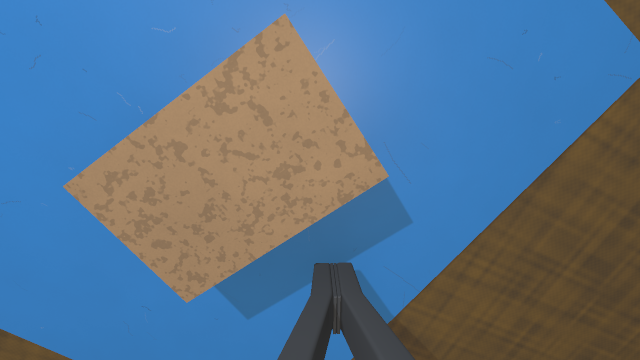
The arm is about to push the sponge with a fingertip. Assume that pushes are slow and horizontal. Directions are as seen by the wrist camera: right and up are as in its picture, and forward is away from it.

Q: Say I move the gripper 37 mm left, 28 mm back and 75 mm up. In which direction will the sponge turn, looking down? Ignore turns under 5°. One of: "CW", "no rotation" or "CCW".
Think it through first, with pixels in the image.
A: The push goes from (332, 280) to (251, 128).
In the image, it goes mostly up.
The center of mass is at (236, 169). Projected to the push's height, it's at (239, 165).
The push's line passes right of the center of mass.
Pushing up, right of the center of mass, turns it counterclockwise.
Answer: CCW

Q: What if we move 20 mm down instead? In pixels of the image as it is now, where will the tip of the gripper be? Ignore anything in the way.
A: (332, 318)

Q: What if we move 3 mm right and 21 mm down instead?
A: (339, 319)
